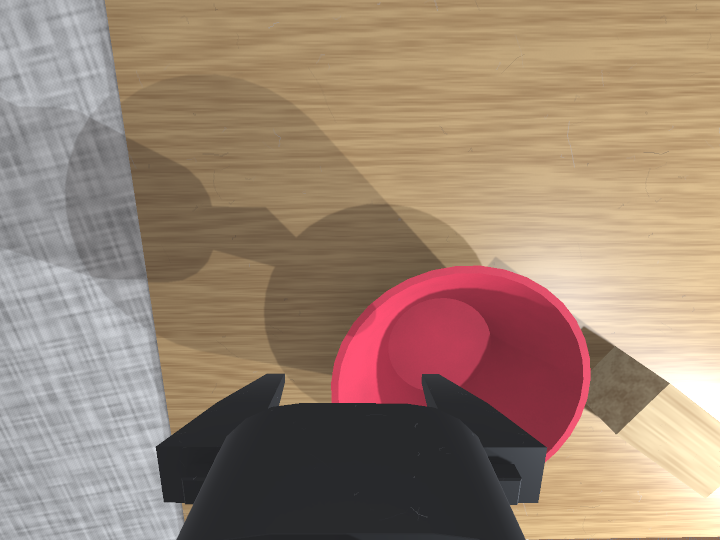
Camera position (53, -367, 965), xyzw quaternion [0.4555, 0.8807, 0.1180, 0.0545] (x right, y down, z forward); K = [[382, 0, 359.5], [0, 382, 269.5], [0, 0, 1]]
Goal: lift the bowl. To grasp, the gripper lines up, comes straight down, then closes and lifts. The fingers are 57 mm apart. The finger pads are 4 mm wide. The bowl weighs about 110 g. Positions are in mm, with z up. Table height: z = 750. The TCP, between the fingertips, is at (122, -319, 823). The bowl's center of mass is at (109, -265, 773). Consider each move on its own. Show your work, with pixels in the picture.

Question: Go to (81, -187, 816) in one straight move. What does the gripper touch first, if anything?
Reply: Path of the gripper's tip: (353, 377) to (635, 449)
Height above the table: 73 mm to 66 mm
Nothing is in the way.
Answer: Nothing

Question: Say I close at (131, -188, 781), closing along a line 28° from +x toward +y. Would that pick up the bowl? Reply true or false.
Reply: Open fingertips: (517, 504) and (541, 423)
Their height above the table: 31 mm
Way in: a finger hits the bowl at (563, 440).
Answer: false

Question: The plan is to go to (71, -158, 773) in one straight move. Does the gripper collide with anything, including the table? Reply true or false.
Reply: Path of the gripper's tip: (353, 377) to (629, 410)
Height above the table: 73 mm to 23 mm
After 82 mm, a finger hits the bowl at (576, 400).
Answer: true
